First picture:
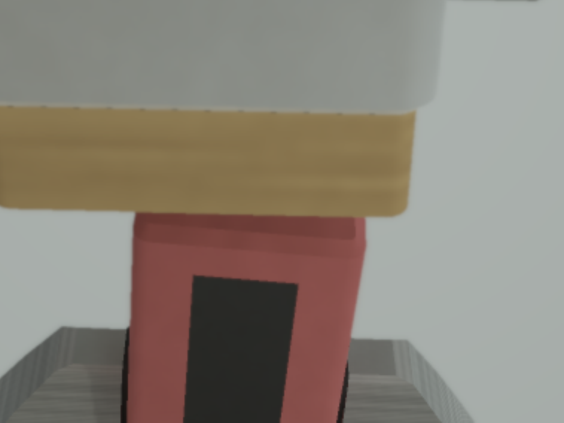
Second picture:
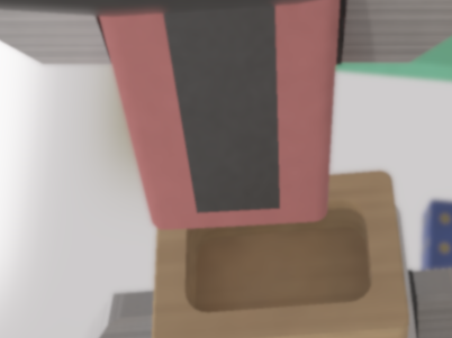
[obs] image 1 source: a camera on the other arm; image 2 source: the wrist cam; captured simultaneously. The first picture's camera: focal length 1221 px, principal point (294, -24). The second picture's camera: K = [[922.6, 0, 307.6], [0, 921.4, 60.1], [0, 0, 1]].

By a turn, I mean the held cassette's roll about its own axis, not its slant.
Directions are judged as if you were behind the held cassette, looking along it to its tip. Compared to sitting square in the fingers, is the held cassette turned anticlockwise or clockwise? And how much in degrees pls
3 degrees anticlockwise

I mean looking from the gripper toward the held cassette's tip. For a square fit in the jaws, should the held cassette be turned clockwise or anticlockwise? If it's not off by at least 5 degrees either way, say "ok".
ok

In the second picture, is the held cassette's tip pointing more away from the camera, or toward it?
away

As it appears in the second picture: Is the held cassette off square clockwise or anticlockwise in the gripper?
anticlockwise

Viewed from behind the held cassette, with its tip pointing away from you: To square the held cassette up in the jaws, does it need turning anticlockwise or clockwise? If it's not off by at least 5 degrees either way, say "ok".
ok
